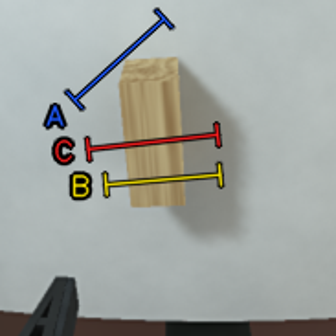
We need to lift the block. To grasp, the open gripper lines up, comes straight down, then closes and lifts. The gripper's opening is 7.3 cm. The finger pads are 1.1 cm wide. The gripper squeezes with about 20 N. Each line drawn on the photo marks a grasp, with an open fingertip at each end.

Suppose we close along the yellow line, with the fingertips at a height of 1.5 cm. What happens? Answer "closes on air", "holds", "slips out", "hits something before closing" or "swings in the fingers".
holds
